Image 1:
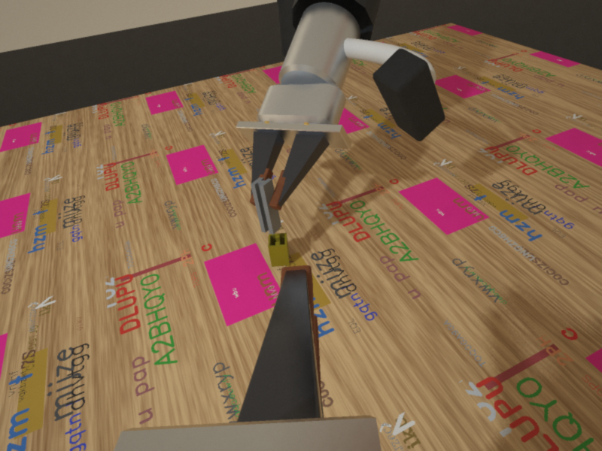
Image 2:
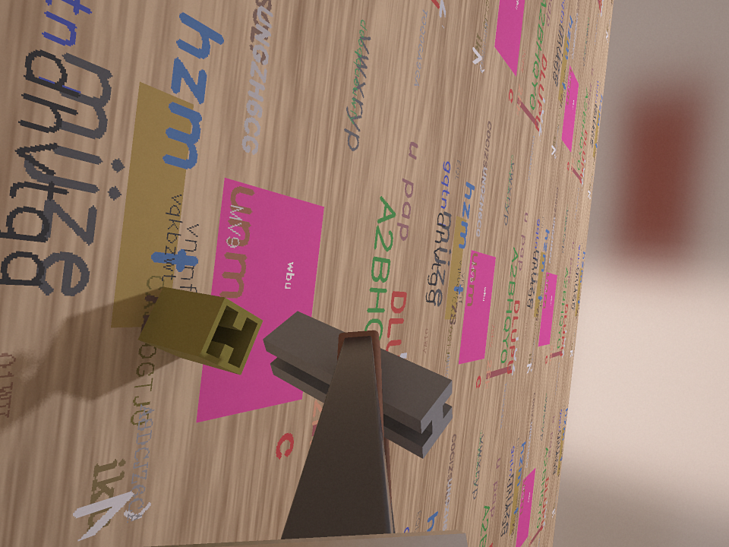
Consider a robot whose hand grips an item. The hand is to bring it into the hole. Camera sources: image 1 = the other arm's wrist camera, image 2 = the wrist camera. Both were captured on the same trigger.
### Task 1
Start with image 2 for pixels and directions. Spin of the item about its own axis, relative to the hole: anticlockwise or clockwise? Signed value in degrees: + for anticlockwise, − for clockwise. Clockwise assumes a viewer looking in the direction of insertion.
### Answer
-31
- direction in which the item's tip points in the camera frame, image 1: [0.14, 0.84, 0.52]
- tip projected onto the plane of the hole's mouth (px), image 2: (244, 333)
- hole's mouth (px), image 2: (233, 337)
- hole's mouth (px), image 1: (277, 239)

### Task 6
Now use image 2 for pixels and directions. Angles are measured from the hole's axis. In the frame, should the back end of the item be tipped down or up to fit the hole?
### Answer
up
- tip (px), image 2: (285, 342)
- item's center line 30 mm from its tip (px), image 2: (395, 398)
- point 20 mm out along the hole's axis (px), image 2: (298, 352)
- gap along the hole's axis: 13 mm
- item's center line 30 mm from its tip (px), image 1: (263, 193)
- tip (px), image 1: (271, 229)
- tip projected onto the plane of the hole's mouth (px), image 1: (273, 241)

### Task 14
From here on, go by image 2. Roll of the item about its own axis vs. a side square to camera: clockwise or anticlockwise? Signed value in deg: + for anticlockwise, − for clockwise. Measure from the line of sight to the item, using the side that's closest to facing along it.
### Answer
-34

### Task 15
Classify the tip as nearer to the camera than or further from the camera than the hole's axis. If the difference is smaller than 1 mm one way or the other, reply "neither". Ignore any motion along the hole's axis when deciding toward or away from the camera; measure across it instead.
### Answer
further

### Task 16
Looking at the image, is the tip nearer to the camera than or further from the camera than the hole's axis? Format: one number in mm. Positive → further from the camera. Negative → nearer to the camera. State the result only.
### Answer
3
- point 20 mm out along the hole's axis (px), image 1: (274, 220)
